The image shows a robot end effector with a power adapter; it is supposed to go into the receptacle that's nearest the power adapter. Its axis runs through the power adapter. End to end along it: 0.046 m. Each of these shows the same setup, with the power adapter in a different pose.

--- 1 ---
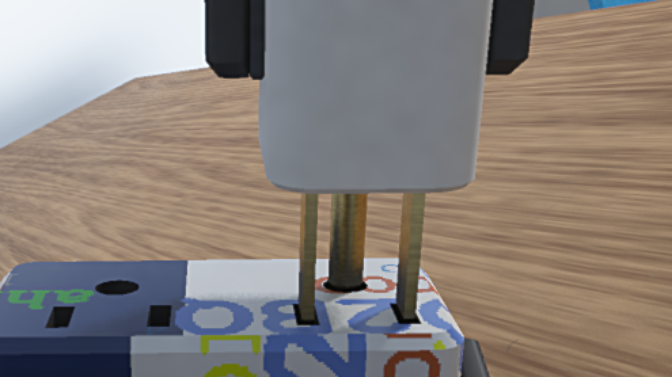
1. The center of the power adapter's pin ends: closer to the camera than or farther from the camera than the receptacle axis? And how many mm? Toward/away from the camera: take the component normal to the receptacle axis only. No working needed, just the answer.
0 mm
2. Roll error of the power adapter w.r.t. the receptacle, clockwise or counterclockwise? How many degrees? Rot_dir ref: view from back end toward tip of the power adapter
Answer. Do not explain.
0 degrees
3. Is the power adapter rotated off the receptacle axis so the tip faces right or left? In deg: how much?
0 degrees
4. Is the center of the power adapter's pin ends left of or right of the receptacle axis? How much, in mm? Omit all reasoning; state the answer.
0 mm
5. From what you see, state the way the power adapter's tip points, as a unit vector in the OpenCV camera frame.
[0.01, 0.90, 0.43]

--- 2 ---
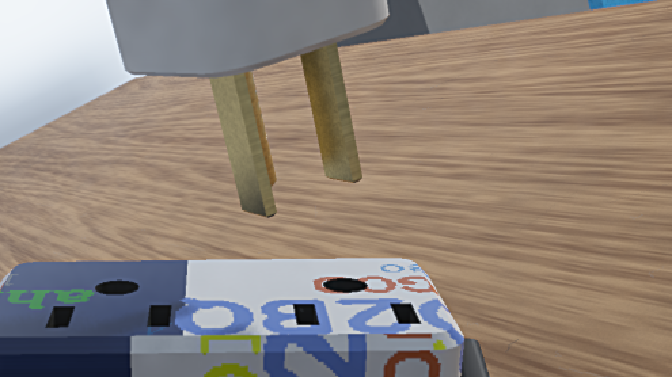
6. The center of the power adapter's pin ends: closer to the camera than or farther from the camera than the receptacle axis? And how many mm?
Farther, 2 mm
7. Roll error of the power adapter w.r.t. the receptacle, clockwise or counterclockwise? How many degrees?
Counterclockwise, 27 degrees
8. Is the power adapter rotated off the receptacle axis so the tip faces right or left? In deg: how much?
Right, 14 degrees
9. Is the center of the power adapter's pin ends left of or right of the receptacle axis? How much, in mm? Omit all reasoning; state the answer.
Left, 9 mm
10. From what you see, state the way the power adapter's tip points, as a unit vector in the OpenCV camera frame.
[0.25, 0.88, 0.42]
